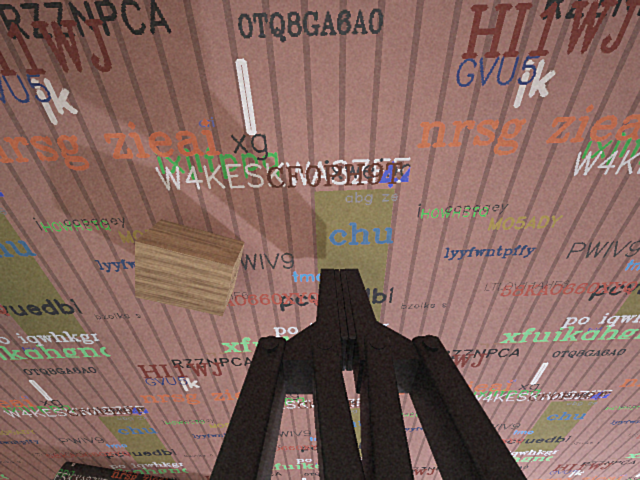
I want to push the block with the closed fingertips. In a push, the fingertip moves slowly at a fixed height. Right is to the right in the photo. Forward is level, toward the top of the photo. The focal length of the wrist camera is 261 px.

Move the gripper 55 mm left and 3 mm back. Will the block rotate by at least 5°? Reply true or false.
true

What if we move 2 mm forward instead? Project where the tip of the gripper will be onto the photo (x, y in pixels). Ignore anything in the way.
(338, 280)

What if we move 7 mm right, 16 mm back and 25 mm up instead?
(359, 361)
